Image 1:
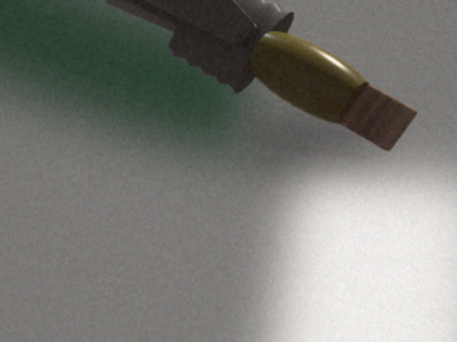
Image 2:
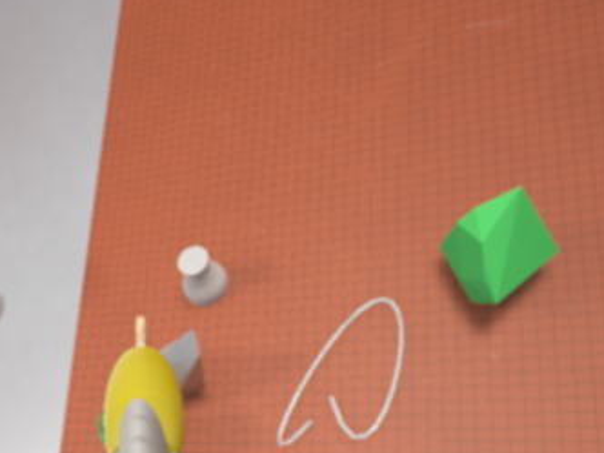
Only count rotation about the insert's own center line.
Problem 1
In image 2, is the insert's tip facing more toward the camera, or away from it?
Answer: Away
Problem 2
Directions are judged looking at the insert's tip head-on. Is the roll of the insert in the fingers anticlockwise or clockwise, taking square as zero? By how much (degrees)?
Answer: Clockwise, 5°
